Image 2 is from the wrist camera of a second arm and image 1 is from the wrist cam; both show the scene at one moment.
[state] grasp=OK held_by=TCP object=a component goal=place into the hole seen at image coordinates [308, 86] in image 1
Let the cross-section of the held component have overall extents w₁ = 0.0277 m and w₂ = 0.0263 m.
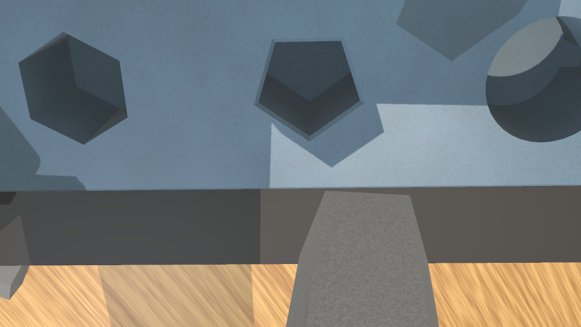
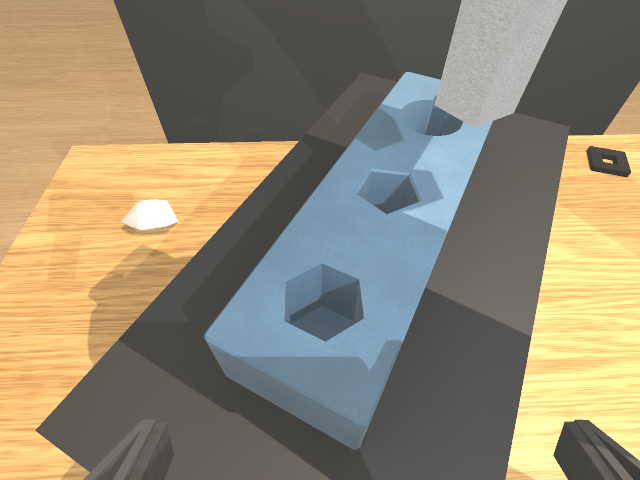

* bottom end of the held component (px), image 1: [364, 242]
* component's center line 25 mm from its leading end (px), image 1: [363, 319]
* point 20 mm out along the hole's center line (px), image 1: [308, 108]
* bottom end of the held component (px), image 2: [473, 101]
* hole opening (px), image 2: [388, 189]
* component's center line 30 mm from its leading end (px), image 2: [503, 16]
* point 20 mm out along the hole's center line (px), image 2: [395, 154]
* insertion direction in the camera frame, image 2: [-0.01, 0.63, 0.78]
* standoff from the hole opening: 44.5 mm
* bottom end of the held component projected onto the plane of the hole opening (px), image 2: [442, 189]
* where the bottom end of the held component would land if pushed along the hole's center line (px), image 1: [350, 160]
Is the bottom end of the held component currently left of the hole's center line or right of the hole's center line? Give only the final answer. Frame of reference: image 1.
right
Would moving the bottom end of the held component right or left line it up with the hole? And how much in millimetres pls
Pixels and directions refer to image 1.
left, 9.3 mm
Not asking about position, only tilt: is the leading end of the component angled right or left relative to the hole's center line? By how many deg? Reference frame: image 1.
right, 5°
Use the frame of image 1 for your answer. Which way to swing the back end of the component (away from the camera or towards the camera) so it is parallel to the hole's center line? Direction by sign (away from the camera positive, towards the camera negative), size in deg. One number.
0
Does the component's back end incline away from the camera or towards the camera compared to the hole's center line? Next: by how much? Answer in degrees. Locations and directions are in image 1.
0°
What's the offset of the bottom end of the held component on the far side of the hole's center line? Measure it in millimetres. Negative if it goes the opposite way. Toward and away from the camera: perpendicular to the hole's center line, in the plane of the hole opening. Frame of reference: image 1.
23.0
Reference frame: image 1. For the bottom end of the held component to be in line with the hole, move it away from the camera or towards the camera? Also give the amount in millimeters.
towards, 23.0 mm
